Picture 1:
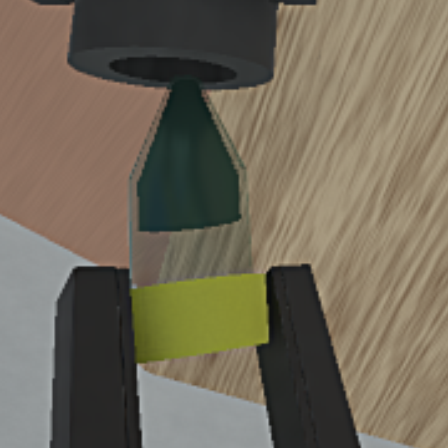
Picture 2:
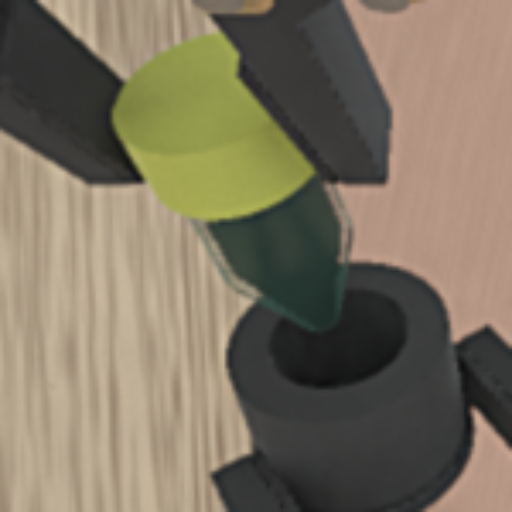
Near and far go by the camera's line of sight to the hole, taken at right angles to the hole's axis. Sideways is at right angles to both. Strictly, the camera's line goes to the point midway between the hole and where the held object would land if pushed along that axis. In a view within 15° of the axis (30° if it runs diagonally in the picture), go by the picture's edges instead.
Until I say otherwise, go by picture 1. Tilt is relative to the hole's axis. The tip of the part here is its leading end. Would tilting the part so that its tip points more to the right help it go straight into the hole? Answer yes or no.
yes
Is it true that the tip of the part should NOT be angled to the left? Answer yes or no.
yes
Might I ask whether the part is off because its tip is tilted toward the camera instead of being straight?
No
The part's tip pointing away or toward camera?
away
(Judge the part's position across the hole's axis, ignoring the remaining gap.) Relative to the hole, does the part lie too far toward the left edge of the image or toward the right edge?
It lies too far toward the right edge.
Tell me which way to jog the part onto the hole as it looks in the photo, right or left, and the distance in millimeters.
Left, 2.1 millimeters
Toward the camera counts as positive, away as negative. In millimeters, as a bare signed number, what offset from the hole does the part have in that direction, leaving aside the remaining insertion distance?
-4.1
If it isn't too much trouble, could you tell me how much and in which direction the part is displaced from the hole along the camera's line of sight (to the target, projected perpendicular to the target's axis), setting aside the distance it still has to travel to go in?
4.1 mm away from the camera
